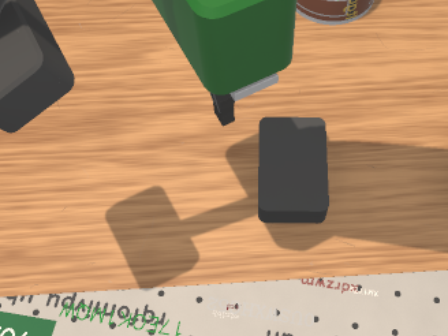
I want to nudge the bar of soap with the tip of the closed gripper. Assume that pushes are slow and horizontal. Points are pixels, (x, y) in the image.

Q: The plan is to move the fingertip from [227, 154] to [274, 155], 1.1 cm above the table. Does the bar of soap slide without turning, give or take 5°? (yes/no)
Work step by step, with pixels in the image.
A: In the image, it goes mostly right.
The center of mass is at [292, 169].
The push's line passes above the center of mass.
Pushing right, above the center of mass, turns it clockwise.
Answer: no
